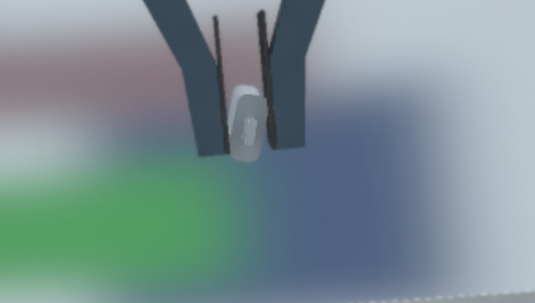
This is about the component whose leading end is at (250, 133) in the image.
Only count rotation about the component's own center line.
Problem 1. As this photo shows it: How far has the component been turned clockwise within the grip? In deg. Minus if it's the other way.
16

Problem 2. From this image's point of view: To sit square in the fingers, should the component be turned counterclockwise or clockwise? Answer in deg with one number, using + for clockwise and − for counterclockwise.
-16

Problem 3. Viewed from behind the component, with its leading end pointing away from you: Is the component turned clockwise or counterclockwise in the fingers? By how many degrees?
16° counterclockwise

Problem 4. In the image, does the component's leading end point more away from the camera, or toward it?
Toward

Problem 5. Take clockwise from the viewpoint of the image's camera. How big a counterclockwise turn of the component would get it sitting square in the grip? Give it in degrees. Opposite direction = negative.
16
